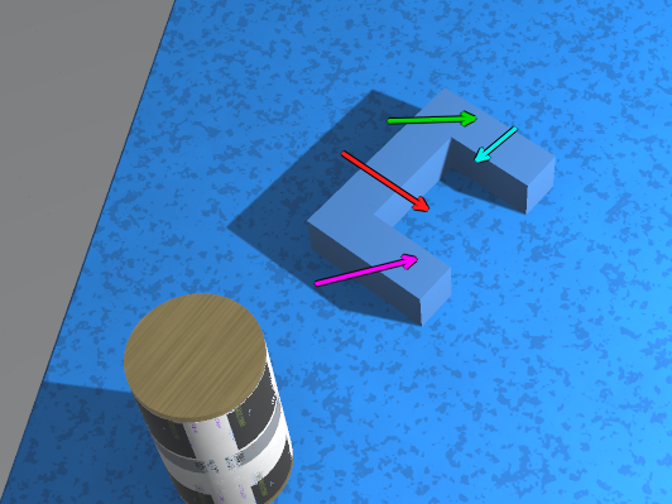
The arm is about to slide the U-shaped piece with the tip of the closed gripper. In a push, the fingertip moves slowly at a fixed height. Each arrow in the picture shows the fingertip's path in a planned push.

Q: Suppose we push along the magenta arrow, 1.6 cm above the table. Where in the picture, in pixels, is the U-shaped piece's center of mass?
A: (422, 195)

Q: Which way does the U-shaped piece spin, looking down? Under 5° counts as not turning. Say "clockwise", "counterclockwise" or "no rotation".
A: counterclockwise
